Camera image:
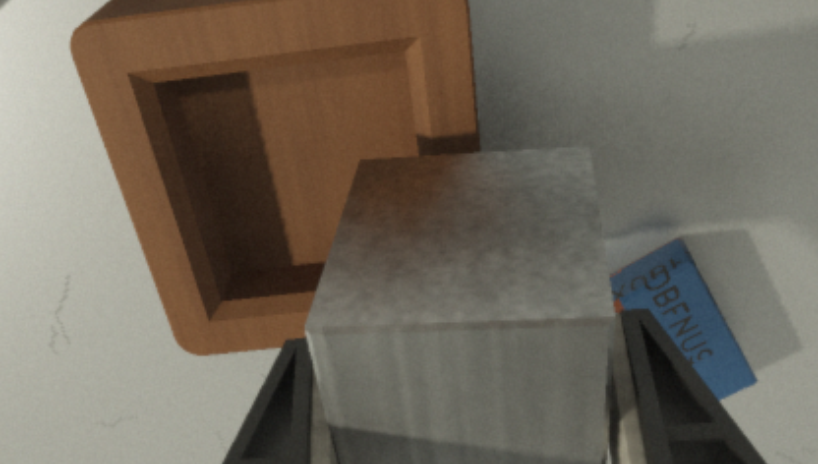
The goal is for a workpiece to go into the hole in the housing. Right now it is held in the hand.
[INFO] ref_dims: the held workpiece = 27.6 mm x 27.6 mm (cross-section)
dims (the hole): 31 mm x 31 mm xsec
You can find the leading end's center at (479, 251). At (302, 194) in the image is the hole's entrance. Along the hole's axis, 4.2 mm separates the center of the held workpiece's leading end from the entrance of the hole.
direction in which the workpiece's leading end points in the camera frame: [0.08, -0.66, 0.75]
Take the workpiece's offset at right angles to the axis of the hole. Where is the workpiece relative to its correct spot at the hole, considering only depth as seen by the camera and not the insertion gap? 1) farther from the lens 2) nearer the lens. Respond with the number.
1
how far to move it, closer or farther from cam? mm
closer, 4.5 mm
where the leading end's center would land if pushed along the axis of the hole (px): (477, 237)
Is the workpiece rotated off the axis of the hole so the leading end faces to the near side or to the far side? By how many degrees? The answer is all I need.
near side, 3°
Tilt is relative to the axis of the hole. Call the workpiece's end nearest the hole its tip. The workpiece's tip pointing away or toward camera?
toward
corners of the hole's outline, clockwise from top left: (148, 87), (405, 56), (434, 285), (218, 308)
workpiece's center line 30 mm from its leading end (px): (469, 398)
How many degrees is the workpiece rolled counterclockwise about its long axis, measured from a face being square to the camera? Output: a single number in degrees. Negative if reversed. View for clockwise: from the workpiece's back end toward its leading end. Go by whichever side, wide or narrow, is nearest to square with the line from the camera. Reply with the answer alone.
7
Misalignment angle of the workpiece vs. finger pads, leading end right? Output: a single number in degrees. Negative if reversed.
5
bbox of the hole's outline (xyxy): [148, 56, 434, 308]
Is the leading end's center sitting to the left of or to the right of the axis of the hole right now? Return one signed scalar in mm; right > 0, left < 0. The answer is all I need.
23.4
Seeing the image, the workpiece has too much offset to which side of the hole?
The right
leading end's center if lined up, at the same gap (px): (299, 208)
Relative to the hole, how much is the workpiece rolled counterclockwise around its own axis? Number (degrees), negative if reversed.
-1
